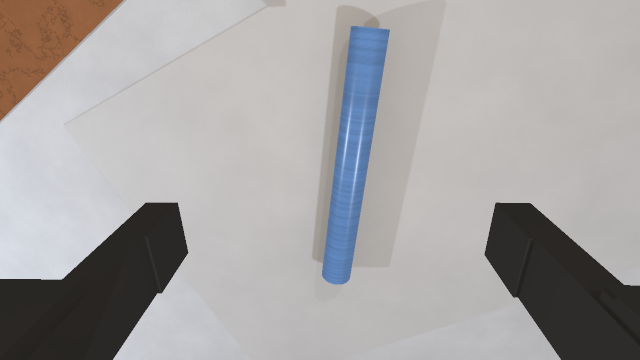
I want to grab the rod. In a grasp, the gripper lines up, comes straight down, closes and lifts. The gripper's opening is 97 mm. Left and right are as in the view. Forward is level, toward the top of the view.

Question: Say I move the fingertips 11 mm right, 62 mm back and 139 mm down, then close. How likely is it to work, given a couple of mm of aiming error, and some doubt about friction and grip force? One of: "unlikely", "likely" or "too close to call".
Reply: likely

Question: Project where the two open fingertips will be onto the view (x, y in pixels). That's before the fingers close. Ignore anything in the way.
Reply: (283, 201) and (410, 201)

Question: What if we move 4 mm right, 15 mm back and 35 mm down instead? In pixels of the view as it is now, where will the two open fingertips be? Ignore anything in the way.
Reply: (231, 214) and (458, 215)

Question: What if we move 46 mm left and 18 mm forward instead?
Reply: (26, 174) and (343, 173)

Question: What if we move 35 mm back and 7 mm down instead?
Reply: (206, 296) and (462, 299)
